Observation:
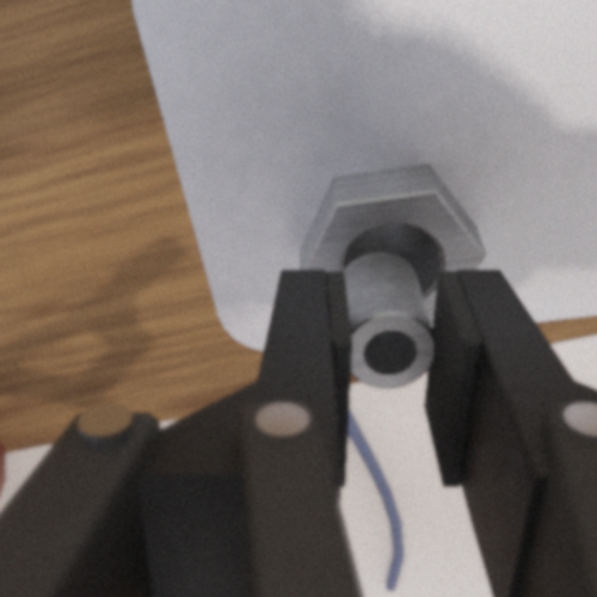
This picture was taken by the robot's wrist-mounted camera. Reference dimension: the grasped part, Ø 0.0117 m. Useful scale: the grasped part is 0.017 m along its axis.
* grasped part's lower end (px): (377, 288)
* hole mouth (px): (392, 268)
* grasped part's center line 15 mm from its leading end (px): (388, 343)
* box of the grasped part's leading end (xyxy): [337, 252, 418, 323]
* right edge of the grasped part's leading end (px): (418, 281)
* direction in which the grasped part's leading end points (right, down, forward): [0.00, -0.53, 0.85]
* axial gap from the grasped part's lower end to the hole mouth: 3.2 mm
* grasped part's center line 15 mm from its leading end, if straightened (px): (387, 356)
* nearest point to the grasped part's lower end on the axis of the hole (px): (394, 281)
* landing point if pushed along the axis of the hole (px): (376, 276)

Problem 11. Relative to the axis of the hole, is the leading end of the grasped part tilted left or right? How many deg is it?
left, 2 degrees

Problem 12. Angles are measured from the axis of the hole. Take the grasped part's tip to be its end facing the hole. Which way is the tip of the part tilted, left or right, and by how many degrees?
Left, 2 degrees

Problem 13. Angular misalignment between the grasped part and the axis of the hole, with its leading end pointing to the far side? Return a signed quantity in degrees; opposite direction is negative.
+8

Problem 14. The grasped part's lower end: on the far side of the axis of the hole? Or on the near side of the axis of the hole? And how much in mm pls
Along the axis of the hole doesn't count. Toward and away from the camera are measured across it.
far side, 0.9 mm

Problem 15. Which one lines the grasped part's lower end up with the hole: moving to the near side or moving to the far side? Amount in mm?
near side, 0.9 mm

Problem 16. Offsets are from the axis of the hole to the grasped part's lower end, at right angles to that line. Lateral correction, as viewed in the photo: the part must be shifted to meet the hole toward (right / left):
Right

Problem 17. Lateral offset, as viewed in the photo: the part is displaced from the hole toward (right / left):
Left
